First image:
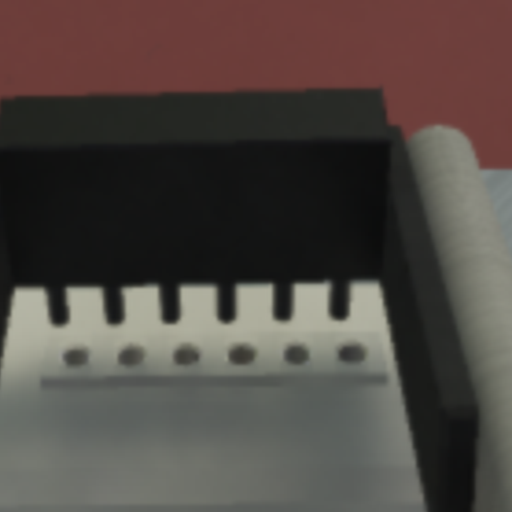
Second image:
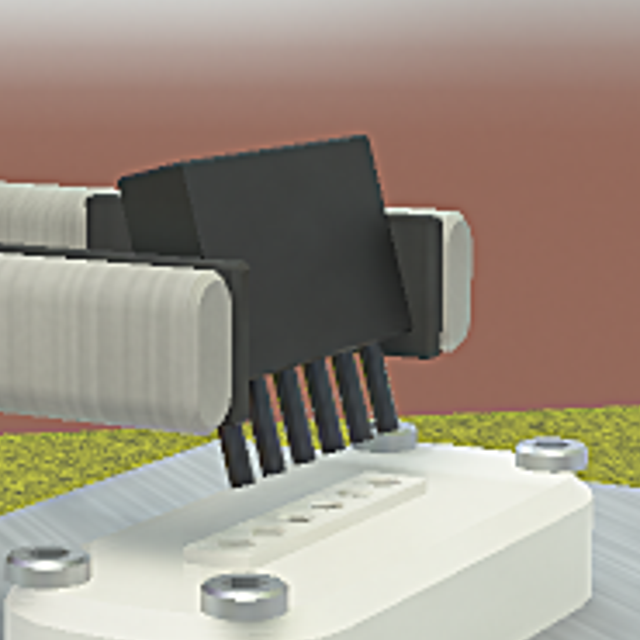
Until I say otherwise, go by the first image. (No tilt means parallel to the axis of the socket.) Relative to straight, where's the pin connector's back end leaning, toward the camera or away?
It's leaning toward the camera.
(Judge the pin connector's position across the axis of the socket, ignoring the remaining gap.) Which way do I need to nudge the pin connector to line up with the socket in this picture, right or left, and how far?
Right, 1 mm
